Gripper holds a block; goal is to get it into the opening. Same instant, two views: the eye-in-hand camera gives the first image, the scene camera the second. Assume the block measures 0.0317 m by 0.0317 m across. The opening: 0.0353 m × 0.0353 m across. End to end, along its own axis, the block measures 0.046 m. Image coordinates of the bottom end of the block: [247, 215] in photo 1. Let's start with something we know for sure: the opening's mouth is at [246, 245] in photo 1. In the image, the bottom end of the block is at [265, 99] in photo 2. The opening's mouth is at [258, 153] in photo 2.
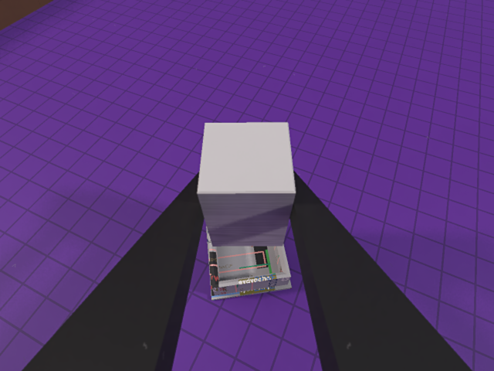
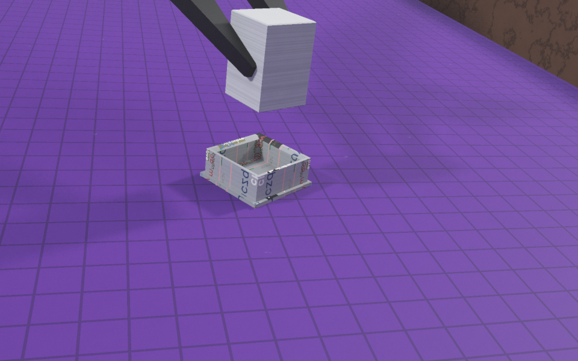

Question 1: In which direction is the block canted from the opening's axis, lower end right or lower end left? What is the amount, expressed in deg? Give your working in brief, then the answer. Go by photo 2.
Lower end at [265, 99]
30 mm back along its center line: [270, 46]
If it were straight, that would be at [270, 46]
The difference has a component of 0.1 px right
At about 1.89 px/mm, that's 0.1 / 1.89 = 0.1 mm
Its rear end leans asin(0.1 / 30) = 0° that way
Final answer: 0 degrees
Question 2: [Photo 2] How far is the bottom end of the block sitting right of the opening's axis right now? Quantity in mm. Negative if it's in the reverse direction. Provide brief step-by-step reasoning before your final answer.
Lower end at [265, 99], opening at [258, 153]
Gap along the axis ≈ 33.4 mm
Pushed straight in, it lands at [259, 154]
Its miss has a component of 0.6 px right
Scale that way ≈ 1.74 px/mm
Offset = 0.6 / 1.74 = 0.3 mm
Final answer: 0.3
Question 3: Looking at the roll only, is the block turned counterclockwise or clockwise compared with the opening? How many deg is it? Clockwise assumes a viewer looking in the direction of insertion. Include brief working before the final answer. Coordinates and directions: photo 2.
Across its lower end, its midline runs from [242, 103] to [286, 96]
Matched to the opening, that would run from [244, 104] to [284, 95]
So it's rolled about 8° clockwise
Final answer: clockwise, 8 degrees
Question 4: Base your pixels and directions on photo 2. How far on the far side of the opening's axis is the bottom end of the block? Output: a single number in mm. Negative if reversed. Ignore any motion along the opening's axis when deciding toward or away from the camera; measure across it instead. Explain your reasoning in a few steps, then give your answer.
Photo 2: lower end at [265, 99], opening at [258, 153]
Photo 1: lower end at [247, 215], opening at [246, 245]
Let g be the gap along the axis, d the offset away from photo 2's camera, and s the offset to the right in photo 2
s ≈ 0.3 mm
In photo 2 it looks 29.6 mm out along the axis: 0.91 g + 0.42 d = 29.6
In photo 1 it looks 14.0 mm out along the axis: 0.38 g - 0.72 d + 0.58 s = 14.0
Solving: g = 33.3 mm, d = -1.6 mm
Final answer: -1.6
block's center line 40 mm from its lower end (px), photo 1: [246, 164]
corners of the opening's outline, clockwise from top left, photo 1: [213, 221], [270, 214], [282, 270], [218, 280]
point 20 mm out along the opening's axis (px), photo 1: [246, 230]
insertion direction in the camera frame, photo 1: [0.00, 0.56, 0.83]
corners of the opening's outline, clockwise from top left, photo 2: [215, 149], [259, 136], [301, 157], [258, 172]
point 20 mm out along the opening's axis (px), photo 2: [262, 121]
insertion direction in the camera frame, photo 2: [-0.11, 0.88, 0.45]
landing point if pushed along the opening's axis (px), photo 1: [247, 242]
